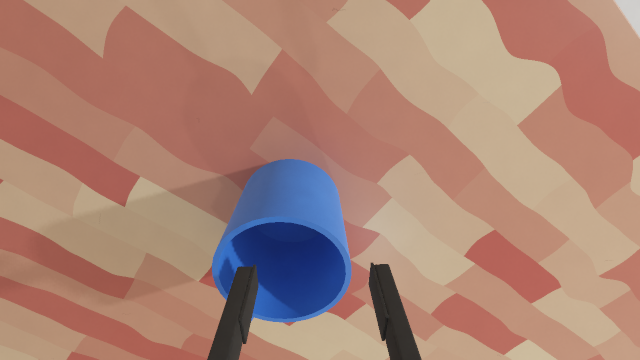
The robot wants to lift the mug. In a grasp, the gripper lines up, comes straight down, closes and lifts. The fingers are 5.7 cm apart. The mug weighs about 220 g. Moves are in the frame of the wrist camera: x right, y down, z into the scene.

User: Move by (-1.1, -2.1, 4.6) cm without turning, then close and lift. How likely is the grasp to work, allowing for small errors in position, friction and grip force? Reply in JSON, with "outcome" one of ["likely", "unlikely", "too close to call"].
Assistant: {"outcome": "too close to call"}

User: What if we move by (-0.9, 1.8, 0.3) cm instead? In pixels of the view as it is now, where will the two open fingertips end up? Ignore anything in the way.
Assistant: (241, 308) and (351, 305)

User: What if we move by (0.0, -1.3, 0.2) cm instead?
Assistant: (258, 249) and (368, 247)

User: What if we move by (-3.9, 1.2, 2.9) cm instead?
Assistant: (204, 278) and (298, 277)

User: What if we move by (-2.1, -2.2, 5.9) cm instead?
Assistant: (246, 216) and (326, 215)

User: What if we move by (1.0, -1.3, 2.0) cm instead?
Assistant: (281, 241) and (380, 240)

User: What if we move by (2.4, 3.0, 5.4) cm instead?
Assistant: (309, 292) and (390, 290)

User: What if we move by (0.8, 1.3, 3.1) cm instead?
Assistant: (281, 280) and (373, 278)

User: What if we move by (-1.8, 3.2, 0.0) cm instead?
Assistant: (222, 339) and (335, 336)
